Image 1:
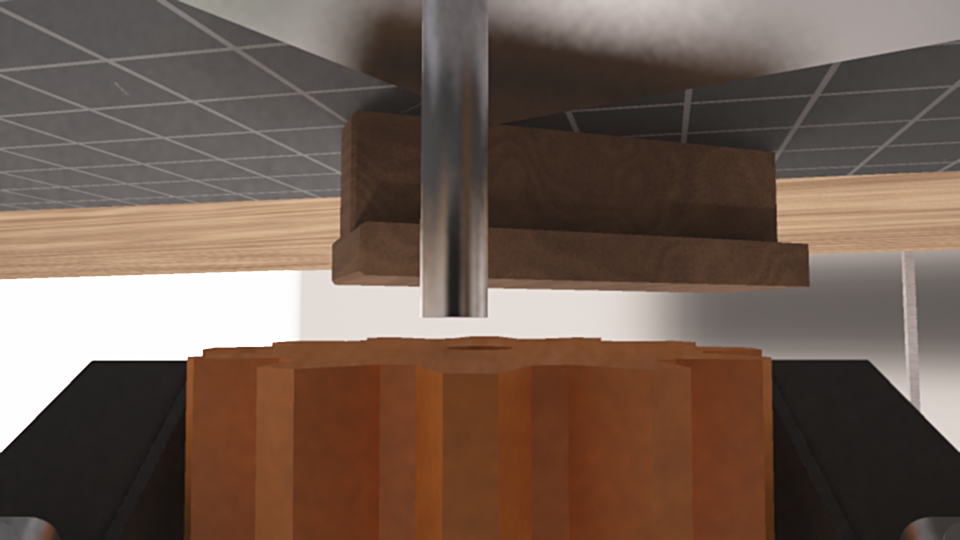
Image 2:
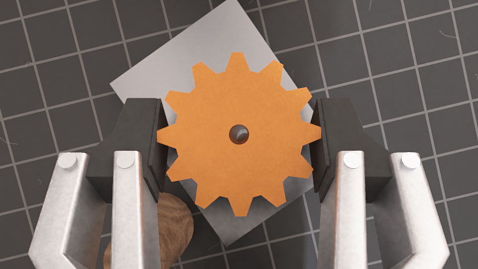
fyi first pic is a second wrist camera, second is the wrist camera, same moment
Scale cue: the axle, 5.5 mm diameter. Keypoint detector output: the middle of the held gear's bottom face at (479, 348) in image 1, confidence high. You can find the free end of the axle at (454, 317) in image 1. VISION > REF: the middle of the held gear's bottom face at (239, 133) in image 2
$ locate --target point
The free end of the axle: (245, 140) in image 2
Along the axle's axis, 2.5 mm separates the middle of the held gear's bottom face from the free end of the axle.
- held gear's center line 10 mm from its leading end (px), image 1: (479, 467)
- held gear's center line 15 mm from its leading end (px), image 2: (239, 134)
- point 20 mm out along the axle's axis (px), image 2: (246, 145)
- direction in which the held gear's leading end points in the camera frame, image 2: [0.00, -0.02, 1.00]
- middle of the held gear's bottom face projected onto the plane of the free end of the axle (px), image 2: (238, 132)
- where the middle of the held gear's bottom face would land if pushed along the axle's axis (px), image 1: (480, 318)
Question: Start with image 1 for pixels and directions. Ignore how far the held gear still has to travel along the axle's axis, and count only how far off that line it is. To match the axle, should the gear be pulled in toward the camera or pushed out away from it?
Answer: Pulled in
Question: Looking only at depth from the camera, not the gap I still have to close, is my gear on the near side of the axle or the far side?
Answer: It's on the far side.
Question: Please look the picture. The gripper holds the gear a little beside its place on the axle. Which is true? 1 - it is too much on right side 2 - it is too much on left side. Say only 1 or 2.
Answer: 1
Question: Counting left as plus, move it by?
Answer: 2 mm
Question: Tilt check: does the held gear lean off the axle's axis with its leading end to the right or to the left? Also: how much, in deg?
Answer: 0.1° left
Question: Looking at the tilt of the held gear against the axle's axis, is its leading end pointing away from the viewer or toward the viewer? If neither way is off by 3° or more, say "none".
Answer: none
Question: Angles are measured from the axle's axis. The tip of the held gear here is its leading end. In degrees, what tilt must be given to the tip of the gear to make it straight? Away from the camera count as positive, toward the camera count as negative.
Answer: +2.0°
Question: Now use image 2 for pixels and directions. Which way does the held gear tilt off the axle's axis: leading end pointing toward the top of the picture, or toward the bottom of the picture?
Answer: down
